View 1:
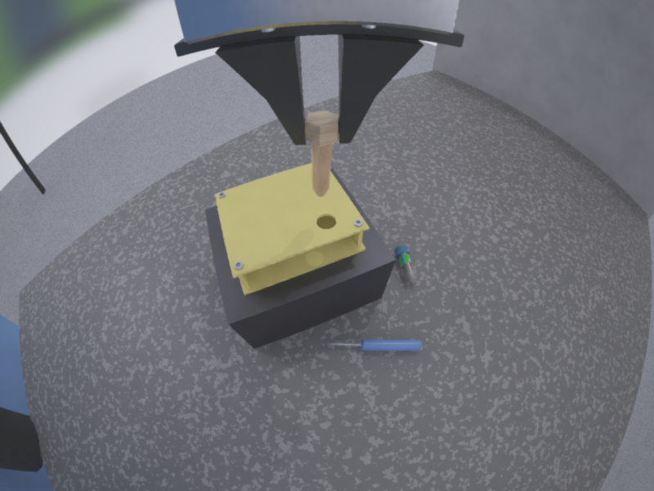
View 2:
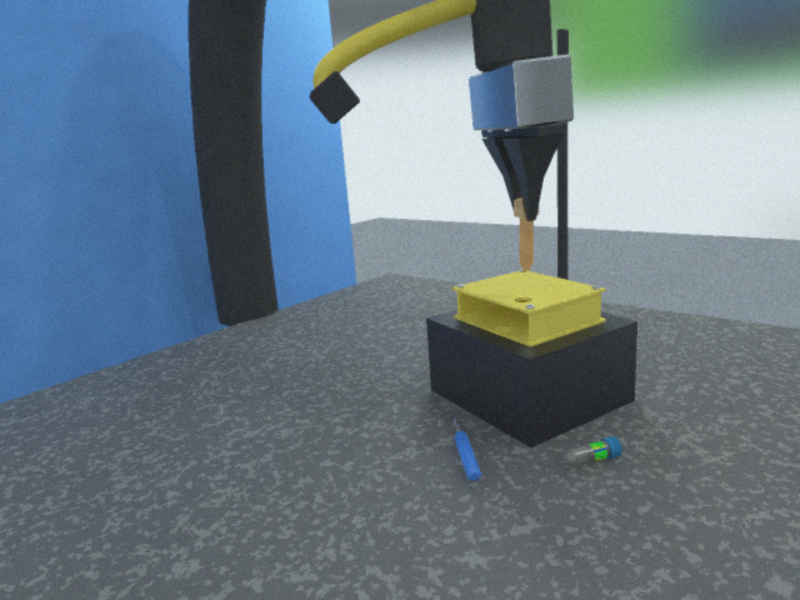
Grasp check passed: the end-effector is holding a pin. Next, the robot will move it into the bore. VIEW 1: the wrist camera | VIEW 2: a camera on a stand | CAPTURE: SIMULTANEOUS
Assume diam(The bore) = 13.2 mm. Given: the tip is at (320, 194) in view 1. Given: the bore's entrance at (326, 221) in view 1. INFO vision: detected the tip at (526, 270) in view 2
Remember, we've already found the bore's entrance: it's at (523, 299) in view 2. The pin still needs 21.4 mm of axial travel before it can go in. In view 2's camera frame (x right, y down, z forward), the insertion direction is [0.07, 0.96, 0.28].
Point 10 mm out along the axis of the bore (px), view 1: (326, 211)
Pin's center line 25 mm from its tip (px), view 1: (321, 161)
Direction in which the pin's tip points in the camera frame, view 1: [-0.04, 0.58, 0.82]
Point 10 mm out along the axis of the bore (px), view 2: (523, 286)
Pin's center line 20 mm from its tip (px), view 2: (526, 243)
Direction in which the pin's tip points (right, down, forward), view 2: [0.06, 0.94, 0.33]
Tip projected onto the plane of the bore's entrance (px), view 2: (526, 298)
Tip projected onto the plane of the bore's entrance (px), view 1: (321, 217)

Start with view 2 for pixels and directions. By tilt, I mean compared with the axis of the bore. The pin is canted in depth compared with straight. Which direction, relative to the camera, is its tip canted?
Away from the camera

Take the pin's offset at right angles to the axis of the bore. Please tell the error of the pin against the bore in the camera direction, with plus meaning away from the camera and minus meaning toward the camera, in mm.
+4.1 mm

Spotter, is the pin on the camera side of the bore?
No

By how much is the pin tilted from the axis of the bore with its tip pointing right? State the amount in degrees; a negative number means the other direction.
-1

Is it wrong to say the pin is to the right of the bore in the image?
No
